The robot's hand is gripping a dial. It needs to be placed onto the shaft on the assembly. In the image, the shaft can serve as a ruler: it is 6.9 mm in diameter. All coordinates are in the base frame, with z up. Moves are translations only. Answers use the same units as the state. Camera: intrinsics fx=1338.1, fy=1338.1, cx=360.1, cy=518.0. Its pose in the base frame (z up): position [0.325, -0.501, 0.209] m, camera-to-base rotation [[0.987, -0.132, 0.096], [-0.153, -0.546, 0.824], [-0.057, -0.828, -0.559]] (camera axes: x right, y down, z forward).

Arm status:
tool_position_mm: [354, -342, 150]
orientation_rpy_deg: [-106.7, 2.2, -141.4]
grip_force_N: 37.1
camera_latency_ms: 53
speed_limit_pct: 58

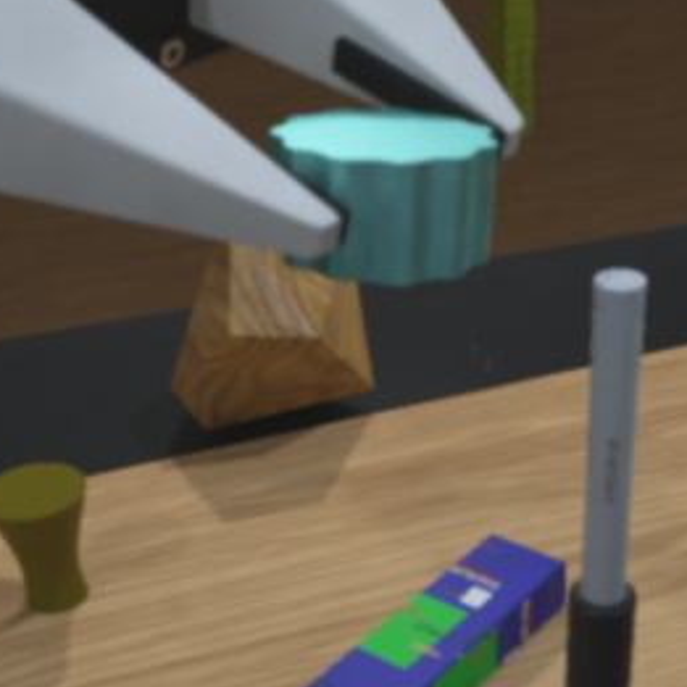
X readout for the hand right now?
354
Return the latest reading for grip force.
37.1 N
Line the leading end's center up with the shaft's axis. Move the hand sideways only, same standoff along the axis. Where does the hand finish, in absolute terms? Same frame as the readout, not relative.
[386, -343, 150]
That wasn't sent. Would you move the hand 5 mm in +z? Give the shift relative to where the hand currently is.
[0, 0, 5]
